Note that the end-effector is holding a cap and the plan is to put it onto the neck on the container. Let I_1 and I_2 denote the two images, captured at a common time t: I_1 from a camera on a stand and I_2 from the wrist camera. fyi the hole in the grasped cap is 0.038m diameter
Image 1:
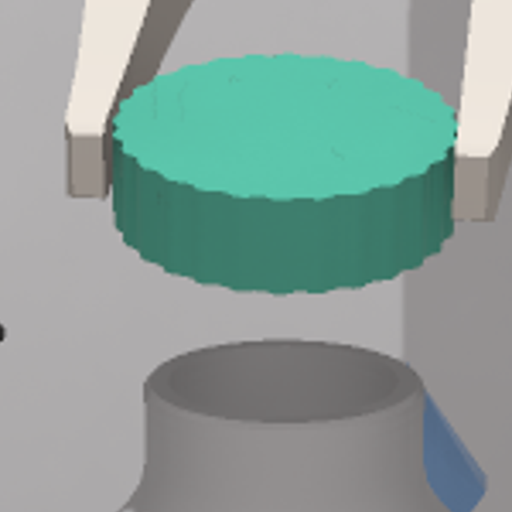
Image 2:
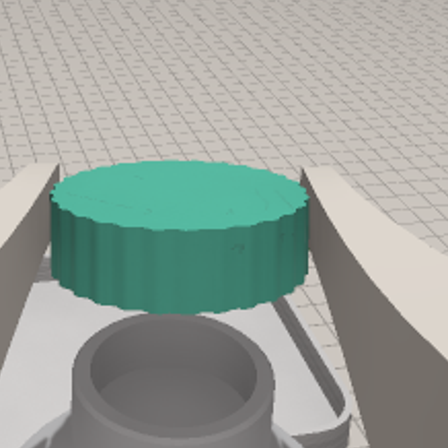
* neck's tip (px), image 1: (283, 379)
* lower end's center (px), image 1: (283, 213)
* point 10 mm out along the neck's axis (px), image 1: (283, 305)
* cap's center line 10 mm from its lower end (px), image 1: (284, 142)
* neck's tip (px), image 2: (173, 369)
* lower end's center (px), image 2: (178, 264)
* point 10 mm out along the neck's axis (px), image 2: (175, 320)
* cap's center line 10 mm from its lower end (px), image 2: (179, 207)
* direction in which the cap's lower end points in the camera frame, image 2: [0.00, 1.00, 0.09]
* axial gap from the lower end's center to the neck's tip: 22.0 mm
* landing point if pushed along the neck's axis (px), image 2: (173, 373)
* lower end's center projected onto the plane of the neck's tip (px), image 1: (284, 376)
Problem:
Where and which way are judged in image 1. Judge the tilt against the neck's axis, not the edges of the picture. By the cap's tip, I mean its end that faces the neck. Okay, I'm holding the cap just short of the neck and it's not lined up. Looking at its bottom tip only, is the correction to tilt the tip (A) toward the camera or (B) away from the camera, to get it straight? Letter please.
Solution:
A
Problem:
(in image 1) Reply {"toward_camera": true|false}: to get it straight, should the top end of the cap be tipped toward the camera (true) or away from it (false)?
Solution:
{"toward_camera": false}
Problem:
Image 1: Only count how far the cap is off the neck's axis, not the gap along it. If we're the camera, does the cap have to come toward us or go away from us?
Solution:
toward us
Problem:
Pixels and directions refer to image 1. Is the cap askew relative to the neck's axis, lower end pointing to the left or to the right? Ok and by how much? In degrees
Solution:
1 deg left
